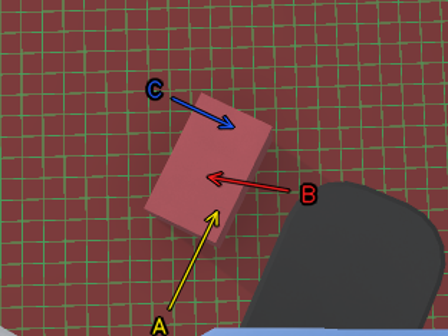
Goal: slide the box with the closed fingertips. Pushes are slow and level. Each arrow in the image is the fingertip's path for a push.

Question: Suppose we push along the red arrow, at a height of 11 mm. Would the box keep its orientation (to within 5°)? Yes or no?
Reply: Yes
